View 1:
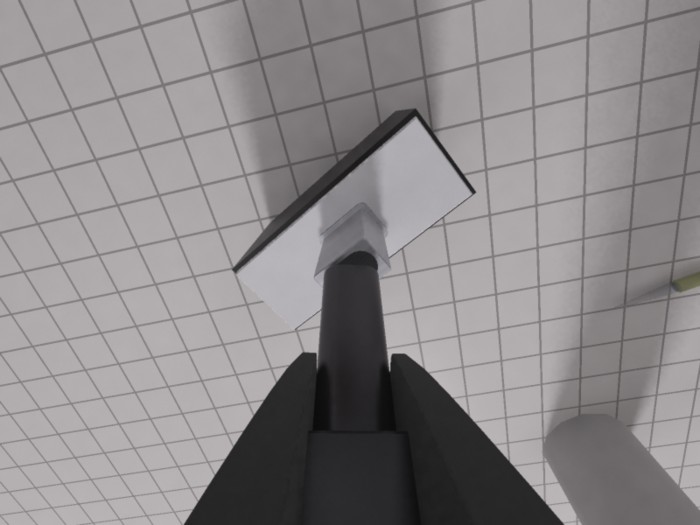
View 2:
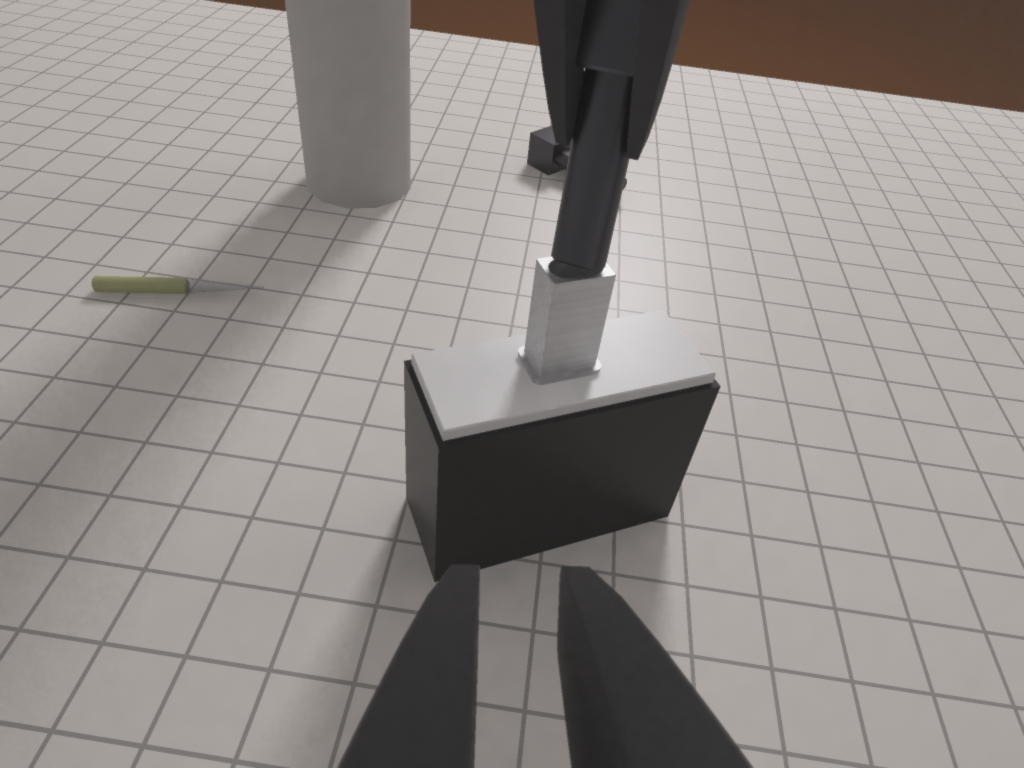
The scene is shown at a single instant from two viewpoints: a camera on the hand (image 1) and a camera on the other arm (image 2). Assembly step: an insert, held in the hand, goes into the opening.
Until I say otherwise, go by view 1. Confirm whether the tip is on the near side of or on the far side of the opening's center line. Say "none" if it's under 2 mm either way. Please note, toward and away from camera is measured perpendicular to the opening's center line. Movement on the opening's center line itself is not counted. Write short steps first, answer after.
View 1: tip at (351, 276), opening at (352, 273)
View 2: tip at (577, 262), opening at (576, 266)
Let g be the gap along the axis, d the offset away from view 1's camera, and s the offset to the right in view 1
s ≈ -0.2 mm
In view 1 it looks 0.9 mm out along the axis: 0.41 g + 0.91 d = 0.9
In view 2 it looks 1.5 mm out along the axis: 0.84 g + 0.53 d + 0.11 s = 1.5
Solving: g = 1.7 mm, d = 0.2 mm
Answer: none
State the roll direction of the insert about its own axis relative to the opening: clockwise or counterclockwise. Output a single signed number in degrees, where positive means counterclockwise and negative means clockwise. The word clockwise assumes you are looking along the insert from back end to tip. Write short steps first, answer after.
Across its tip, its midline runs from (325, 275) to (376, 276)
Matched to the opening, that would run from (332, 288) to (371, 263)
So it's rolled about 43° clockwise
Answer: -43
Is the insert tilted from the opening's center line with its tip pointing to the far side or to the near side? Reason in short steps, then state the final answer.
If it were straight, the insert would be seen about 25° from end-on
It's seen about 41° from end-on
Its back end leans 41 - 25 = 16° to the far side, so its tip points to the near side
Answer: Near side
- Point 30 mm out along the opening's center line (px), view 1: (350, 321)
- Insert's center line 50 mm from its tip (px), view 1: (354, 423)
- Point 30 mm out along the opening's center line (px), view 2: (591, 182)
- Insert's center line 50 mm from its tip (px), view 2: (610, 99)
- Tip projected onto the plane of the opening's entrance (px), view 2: (577, 266)
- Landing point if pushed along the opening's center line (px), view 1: (351, 274)
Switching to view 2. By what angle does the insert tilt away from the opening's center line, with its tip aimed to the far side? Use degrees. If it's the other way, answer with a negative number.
-16
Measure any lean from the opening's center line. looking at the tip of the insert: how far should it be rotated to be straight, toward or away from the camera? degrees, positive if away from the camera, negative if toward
+16°
